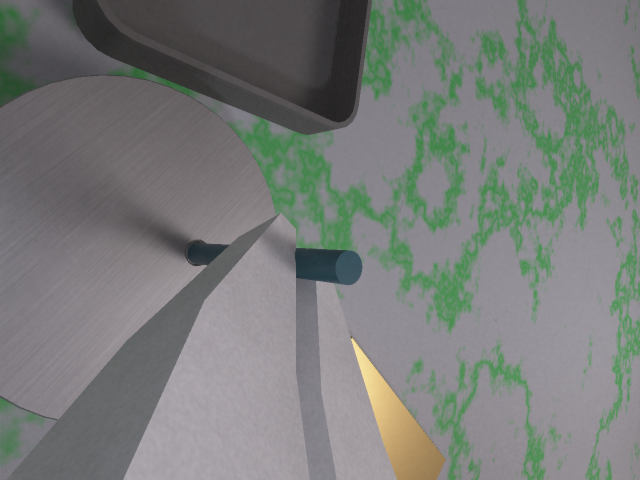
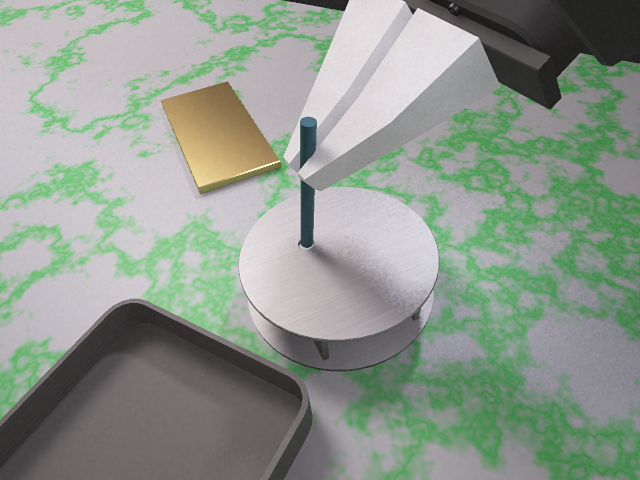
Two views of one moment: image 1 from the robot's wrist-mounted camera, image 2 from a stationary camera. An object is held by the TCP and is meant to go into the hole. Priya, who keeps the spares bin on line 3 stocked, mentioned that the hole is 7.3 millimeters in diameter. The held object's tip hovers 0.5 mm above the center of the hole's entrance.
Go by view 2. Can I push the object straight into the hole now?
No. Swing the object's rear end 5° left and 3° away from the camera, pivoting on its tip. Then push it straight in.
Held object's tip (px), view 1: (197, 253)
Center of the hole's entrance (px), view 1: (197, 252)
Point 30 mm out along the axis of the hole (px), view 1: (251, 258)
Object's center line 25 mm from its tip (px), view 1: (232, 256)
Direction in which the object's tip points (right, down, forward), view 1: [-0.59, -0.01, 0.81]
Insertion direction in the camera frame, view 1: [-0.67, -0.03, 0.74]
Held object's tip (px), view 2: (306, 242)
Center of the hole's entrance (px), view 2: (306, 243)
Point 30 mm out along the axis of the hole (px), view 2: (300, 200)
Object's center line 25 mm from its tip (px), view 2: (307, 208)
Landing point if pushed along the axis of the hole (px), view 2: (306, 243)
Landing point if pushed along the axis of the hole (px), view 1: (196, 253)
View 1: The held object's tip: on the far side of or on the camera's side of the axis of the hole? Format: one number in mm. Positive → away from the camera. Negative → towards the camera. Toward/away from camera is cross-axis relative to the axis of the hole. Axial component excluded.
-0.3
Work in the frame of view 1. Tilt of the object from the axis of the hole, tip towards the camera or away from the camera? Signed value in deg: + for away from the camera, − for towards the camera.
6
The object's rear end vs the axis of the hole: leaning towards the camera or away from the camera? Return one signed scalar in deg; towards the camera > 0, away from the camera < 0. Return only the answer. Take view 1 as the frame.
6
